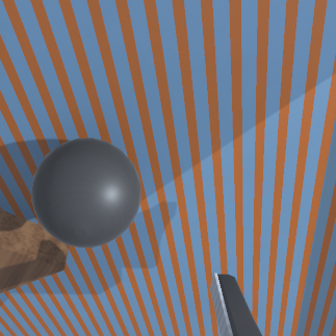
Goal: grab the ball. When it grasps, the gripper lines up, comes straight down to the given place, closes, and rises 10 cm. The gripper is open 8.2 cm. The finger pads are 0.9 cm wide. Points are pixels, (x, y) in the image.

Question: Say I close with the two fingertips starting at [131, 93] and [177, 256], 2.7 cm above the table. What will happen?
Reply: The fingers miss it, and close on air.
